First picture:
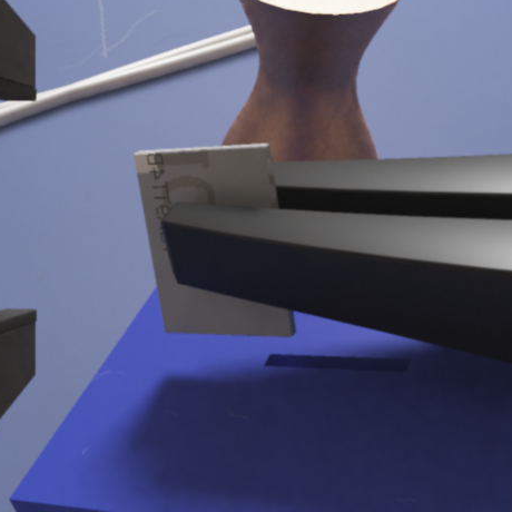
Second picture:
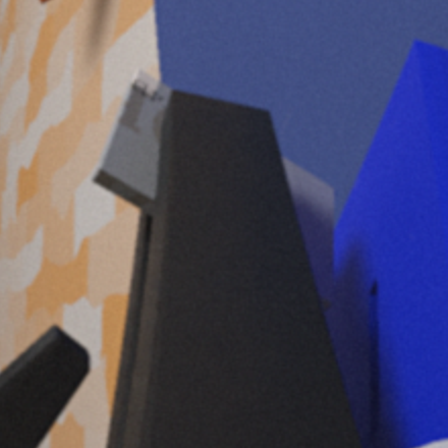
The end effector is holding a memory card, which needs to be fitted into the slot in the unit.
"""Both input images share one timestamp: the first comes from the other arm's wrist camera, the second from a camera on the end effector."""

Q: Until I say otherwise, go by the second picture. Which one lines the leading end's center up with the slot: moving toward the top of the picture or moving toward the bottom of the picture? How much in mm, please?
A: 11.1 mm down

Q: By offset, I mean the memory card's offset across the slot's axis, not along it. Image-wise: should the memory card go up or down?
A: Down

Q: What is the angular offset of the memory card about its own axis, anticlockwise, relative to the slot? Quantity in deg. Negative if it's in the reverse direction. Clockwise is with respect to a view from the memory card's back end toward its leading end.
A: 0.0

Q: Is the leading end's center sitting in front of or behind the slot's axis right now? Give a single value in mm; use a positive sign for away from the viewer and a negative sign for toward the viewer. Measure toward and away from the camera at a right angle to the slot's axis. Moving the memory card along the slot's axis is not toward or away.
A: 13.9

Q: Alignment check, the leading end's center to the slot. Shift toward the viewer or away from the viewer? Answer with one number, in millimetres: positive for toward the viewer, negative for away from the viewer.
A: 13.9

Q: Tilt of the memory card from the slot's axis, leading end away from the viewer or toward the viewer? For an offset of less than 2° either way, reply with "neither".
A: away

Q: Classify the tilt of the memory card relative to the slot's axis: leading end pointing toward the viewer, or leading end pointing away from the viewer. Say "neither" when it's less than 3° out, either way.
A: away

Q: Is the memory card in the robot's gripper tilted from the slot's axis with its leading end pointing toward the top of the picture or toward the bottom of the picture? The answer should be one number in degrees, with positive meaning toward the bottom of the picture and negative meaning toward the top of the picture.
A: 13.4

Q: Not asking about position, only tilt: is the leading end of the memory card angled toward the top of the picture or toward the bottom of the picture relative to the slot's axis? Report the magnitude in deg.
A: 13.4° down
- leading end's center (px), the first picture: [229, 333]
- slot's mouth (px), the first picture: [335, 362]
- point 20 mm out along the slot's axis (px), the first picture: [305, 264]
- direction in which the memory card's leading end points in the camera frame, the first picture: [0.14, 0.96, 0.22]
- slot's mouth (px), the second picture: [374, 354]
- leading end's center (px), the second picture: [330, 247]
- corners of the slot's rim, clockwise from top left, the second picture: [377, 276], [380, 426], [369, 444], [368, 293]
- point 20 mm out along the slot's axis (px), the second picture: [207, 309]
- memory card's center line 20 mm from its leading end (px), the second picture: [199, 169]
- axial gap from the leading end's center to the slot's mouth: 5.8 mm
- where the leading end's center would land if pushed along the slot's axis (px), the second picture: [371, 259]
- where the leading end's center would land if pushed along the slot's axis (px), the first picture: [238, 359]
